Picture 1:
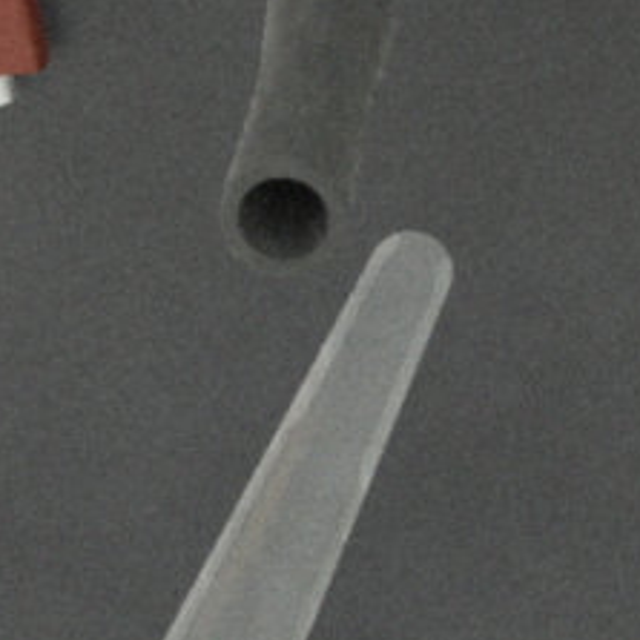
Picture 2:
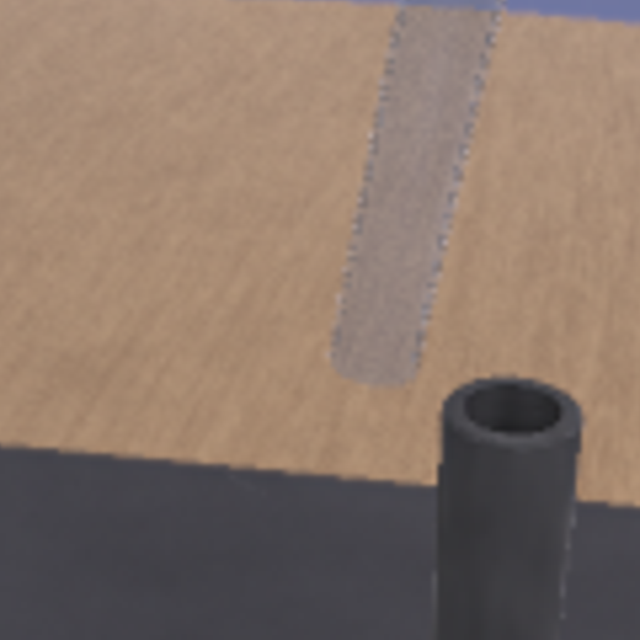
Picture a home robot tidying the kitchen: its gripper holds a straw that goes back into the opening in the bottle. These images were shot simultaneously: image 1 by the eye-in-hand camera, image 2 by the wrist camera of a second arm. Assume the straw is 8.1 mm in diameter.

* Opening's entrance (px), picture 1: (282, 219)
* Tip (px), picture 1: (411, 270)
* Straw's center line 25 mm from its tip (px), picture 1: (366, 365)
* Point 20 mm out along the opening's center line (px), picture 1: (260, 311)
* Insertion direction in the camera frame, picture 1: [0.17, -0.49, 0.86]
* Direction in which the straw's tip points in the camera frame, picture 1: [0.29, -0.37, 0.88]
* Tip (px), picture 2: (373, 362)
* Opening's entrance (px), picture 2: (512, 408)
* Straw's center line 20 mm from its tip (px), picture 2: (415, 162)
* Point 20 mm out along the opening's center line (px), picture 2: (528, 212)
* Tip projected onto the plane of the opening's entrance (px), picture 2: (371, 422)
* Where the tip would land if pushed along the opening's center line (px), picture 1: (414, 241)
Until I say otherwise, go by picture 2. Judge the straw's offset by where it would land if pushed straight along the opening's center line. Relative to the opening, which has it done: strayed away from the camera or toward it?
toward
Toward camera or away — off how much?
3.9 mm toward the camera.
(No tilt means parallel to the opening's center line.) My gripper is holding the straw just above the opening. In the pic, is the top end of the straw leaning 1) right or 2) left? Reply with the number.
1
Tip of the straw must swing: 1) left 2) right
2
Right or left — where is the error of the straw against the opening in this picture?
Left
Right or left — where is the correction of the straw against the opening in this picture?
Right
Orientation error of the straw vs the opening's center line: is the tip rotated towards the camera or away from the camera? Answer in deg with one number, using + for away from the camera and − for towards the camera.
3.6
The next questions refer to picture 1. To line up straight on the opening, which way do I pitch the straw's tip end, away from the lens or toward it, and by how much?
Toward the lens, 6.1°
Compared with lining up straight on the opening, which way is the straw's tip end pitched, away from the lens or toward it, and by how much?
Away from the lens, 6.1°
